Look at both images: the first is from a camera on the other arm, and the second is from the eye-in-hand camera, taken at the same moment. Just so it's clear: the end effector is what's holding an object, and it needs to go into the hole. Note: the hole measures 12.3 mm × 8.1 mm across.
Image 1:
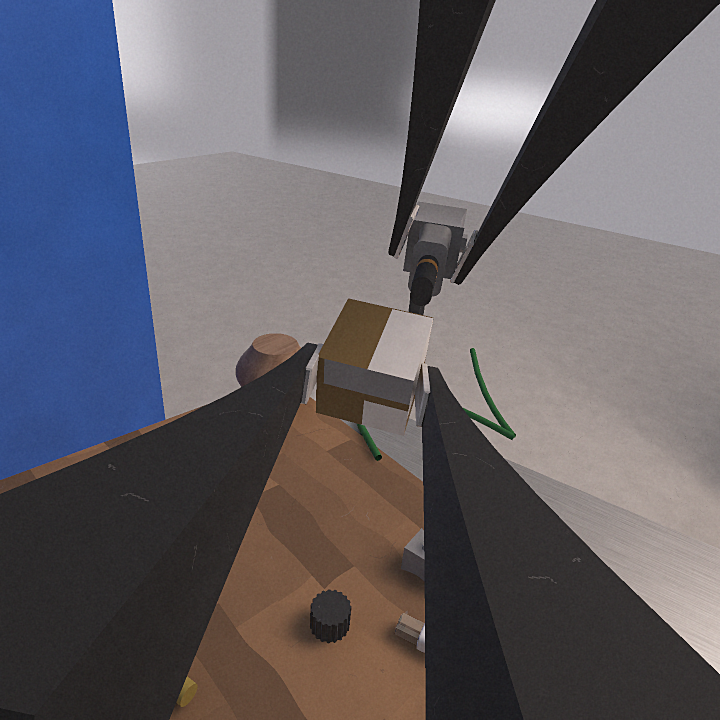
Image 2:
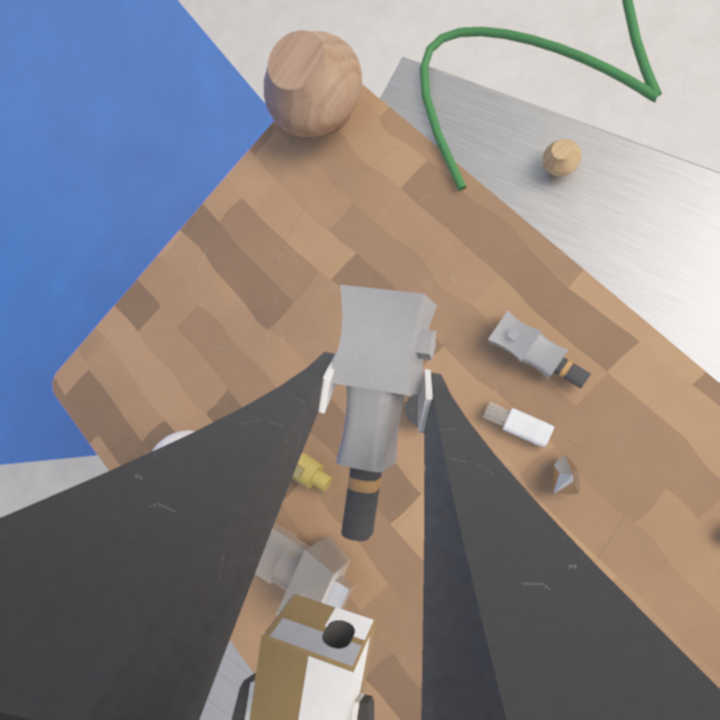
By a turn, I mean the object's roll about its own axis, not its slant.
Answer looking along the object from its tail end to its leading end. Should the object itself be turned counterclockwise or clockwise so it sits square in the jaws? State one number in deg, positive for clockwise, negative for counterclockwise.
-14

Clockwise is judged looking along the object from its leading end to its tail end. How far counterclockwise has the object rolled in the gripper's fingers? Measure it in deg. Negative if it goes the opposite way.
14

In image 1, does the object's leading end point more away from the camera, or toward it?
toward

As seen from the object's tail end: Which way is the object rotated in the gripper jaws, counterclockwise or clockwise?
clockwise
